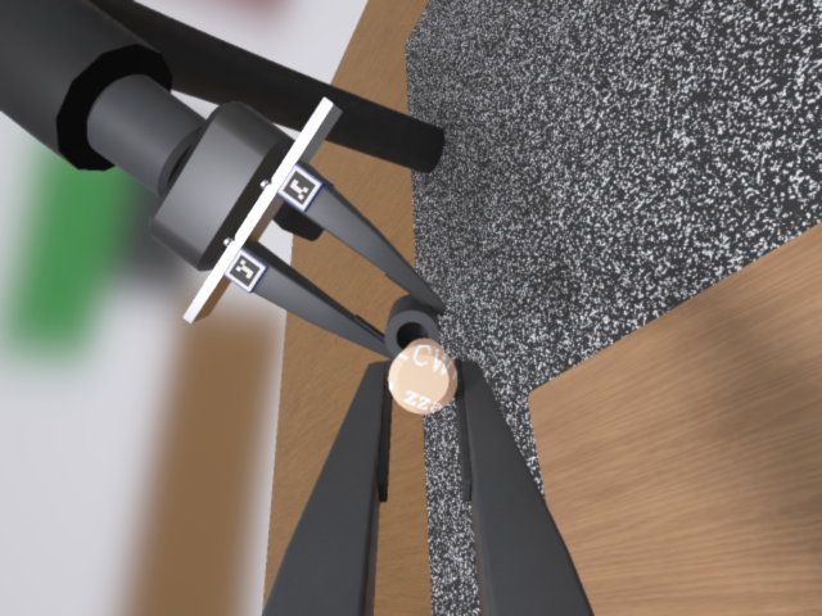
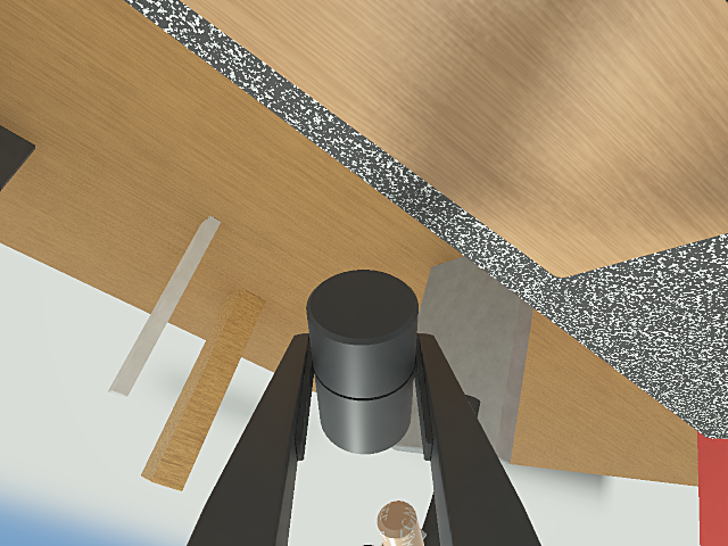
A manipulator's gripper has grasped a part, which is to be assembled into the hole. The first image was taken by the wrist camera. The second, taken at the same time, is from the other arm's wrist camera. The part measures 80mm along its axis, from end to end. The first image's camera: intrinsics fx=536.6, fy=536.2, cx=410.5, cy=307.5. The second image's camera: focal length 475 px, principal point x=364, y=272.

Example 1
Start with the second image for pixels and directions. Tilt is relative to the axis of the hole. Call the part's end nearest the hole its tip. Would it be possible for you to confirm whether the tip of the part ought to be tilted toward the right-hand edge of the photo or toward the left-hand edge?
It ought to be tilted toward the right-hand edge.
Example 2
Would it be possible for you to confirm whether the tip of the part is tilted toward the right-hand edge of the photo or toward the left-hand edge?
It is tilted toward the left-hand edge.
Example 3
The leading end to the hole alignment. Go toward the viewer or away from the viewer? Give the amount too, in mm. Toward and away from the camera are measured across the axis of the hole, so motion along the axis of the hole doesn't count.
0 mm
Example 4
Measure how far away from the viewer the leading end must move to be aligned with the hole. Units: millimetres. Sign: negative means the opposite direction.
0
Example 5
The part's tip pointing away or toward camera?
away
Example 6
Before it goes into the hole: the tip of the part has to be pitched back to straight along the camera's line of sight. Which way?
Toward the lens
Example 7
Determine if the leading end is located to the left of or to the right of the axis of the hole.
Right
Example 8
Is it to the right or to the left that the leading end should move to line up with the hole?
Left
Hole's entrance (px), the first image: x=412, y=337
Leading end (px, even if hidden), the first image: x=424, y=358
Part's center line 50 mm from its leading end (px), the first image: x=423, y=369
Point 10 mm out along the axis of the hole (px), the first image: x=411, y=343
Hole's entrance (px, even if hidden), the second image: x=365, y=413
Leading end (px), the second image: x=395, y=515
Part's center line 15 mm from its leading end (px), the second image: x=402, y=539
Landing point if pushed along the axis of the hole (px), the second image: x=400, y=415
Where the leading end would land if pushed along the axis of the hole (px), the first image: x=423, y=319
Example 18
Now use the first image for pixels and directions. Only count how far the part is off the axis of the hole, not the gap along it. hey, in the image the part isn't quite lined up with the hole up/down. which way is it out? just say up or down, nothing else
up
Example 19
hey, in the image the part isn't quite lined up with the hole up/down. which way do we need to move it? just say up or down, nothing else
down
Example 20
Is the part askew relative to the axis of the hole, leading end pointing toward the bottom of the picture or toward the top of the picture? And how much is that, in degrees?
Down, 14 deg
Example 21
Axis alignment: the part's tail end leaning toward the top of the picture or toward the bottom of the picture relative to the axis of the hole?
Up
